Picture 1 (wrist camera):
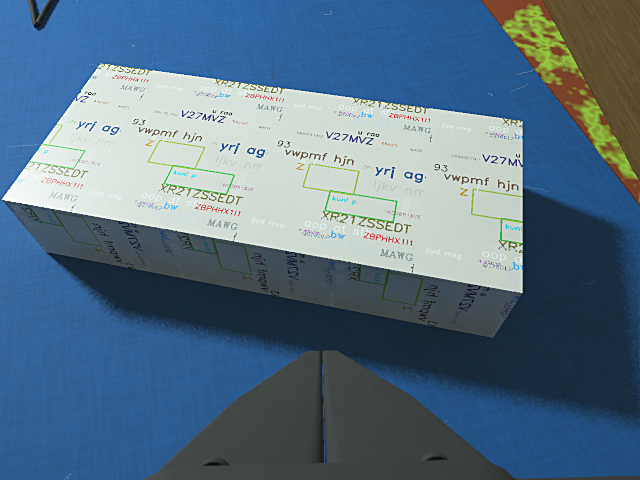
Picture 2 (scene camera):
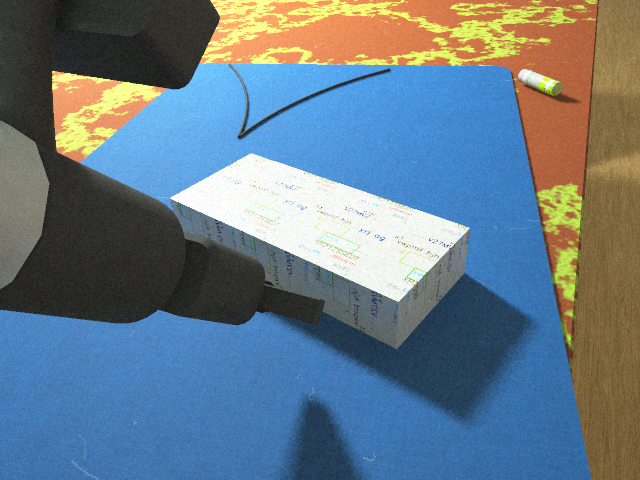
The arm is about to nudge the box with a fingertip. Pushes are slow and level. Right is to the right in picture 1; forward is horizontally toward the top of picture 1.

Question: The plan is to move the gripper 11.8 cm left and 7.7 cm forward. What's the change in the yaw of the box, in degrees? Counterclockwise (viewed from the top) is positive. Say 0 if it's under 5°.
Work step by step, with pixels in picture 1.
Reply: The push goes from [322, 357] to [14, 166].
In picture 1, it goes mostly left.
The center of mass is at [278, 187]. Projected to the push's height, it's at [276, 166].
The push's line passes below the center of mass.
Pushing left, below the center of mass, turns it clockwise.
Answer: -9

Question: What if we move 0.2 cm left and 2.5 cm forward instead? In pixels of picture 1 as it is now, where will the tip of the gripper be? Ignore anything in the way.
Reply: [317, 284]

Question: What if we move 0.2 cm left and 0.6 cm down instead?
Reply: [315, 364]
